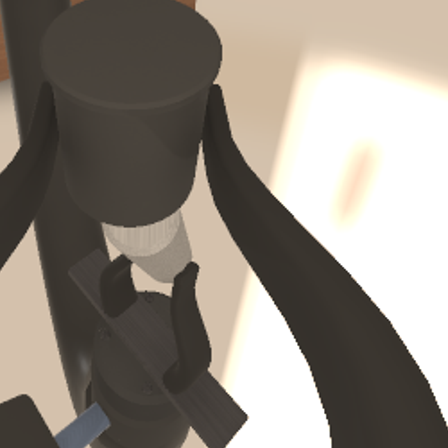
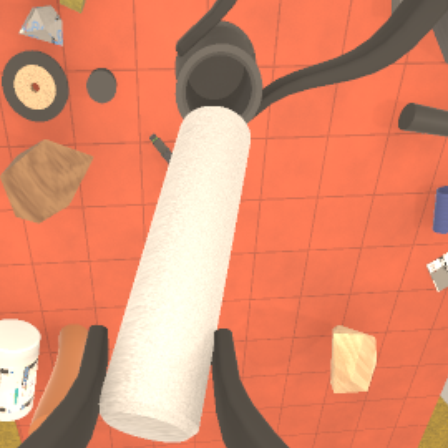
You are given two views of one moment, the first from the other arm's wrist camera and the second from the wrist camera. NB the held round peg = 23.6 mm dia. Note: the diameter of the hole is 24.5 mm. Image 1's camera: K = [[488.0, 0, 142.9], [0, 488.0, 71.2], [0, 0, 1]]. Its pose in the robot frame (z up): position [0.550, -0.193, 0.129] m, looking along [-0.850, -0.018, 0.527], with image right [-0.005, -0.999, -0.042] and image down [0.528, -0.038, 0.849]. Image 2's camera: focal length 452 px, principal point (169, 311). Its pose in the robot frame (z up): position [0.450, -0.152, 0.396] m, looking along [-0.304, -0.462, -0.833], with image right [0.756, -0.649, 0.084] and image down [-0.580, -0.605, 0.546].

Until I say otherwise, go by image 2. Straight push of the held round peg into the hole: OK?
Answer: No. Swing the held round peg's back end 13° right and 18° closer to the camera, pivoting on its tip. Move the held round peg 2.7 mm right and 4.8 mm closer to the camera. Then push it straight in.
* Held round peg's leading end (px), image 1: (139, 212)
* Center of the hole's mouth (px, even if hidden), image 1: (130, 168)
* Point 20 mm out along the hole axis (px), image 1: (129, 212)
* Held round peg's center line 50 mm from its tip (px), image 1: (156, 239)
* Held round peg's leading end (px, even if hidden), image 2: (215, 134)
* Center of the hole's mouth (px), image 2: (218, 93)
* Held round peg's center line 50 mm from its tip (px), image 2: (187, 253)
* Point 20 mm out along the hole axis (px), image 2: (221, 110)
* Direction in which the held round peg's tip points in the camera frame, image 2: [0.21, -0.85, 0.48]
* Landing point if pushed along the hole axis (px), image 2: (213, 108)
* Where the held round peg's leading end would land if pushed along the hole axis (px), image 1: (141, 153)

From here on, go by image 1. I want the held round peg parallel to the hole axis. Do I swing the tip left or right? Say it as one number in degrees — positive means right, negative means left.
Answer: 8

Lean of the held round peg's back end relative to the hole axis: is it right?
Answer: Yes

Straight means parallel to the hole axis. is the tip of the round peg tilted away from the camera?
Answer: no
